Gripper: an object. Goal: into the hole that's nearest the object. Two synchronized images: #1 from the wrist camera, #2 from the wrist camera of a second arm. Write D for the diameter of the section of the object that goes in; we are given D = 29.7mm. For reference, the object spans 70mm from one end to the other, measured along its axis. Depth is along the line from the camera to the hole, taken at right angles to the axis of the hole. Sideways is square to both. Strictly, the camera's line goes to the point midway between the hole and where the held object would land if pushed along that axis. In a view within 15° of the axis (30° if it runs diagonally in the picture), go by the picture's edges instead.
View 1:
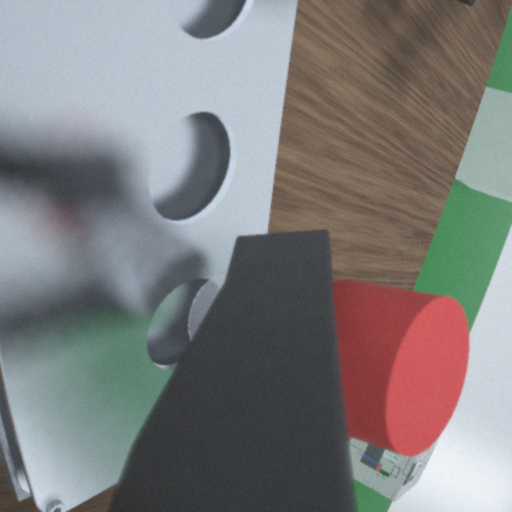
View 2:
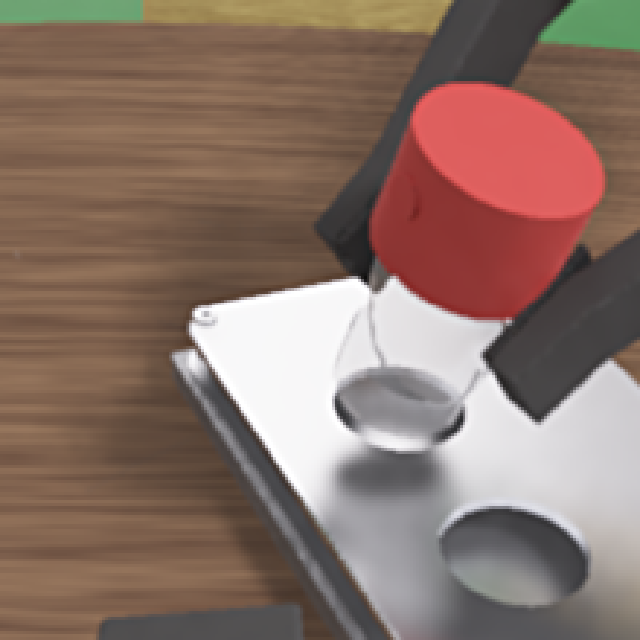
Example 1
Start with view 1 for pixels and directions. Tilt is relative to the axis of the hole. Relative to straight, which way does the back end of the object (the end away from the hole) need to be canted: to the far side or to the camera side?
Far side
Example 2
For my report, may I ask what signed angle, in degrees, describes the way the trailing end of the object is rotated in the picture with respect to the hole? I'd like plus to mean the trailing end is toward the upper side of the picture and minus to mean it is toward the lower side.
+9°
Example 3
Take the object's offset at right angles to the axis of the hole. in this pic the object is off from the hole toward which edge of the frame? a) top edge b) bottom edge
a
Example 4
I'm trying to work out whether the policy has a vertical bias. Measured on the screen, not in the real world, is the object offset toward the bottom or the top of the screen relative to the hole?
Top
